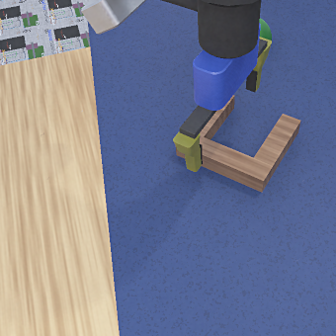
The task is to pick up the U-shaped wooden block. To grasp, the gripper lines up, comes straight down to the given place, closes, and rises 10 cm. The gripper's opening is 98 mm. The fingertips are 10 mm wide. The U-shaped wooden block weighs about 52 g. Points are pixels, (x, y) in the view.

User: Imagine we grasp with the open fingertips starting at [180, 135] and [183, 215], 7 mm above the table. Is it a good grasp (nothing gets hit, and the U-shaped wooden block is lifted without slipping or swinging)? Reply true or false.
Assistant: false
